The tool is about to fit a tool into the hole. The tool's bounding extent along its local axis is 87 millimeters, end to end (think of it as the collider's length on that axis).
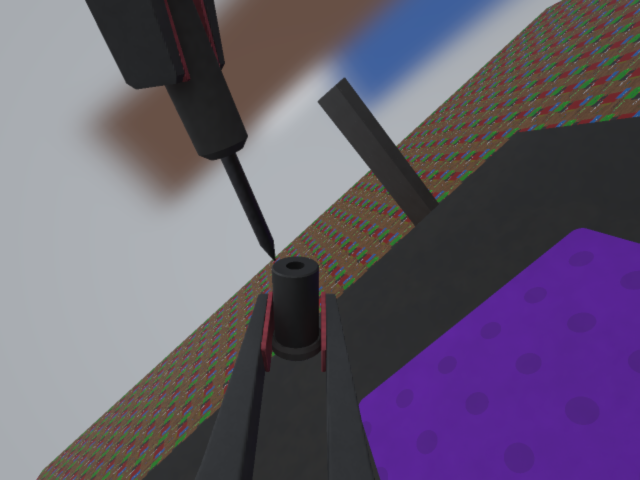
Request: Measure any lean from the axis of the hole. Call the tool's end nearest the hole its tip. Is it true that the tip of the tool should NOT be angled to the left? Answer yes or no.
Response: no
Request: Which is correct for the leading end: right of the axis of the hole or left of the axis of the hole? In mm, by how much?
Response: 6 mm left
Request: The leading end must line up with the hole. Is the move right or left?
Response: right
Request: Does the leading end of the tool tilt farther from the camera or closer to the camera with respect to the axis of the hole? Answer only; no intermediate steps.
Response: farther
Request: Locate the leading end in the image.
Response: [274, 260]
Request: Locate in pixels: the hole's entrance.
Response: [295, 265]
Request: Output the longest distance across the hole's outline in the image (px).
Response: 19
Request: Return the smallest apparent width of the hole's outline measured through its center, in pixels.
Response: 8
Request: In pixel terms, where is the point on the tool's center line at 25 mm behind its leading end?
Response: [237, 177]
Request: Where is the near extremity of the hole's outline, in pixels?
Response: [295, 269]
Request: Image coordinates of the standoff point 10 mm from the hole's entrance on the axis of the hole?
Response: [294, 231]
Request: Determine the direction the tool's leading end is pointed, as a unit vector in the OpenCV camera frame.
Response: [0.31, 0.84, 0.45]
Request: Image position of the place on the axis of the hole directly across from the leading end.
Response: [295, 260]
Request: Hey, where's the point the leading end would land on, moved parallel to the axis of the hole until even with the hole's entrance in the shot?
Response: [275, 265]
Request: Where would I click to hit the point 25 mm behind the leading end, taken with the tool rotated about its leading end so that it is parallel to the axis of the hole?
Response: [270, 169]
